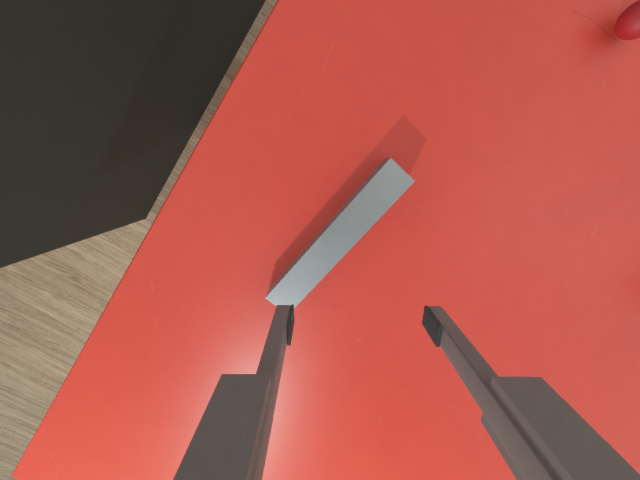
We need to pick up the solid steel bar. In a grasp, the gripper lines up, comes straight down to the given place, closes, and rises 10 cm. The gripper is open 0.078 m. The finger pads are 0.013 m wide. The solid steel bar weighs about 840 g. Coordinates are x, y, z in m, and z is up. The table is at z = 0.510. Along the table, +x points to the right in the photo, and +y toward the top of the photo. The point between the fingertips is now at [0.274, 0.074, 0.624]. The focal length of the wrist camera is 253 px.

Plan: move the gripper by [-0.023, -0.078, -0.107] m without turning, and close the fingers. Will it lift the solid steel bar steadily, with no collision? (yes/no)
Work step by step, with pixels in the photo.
Open fingertips: [285, 318] and [356, 318]
Their height above the table: 0.007 m
Way in: clear.
Between the pads: nothing. They close 0.007 m to the side of it.
Answer: no

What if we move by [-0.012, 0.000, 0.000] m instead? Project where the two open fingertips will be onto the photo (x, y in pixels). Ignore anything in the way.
[274, 313] and [403, 314]

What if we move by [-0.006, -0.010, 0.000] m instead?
[285, 327] and [411, 328]

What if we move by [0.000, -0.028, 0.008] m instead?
[294, 360] and [421, 361]

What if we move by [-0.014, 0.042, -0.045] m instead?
[279, 227] and [386, 228]
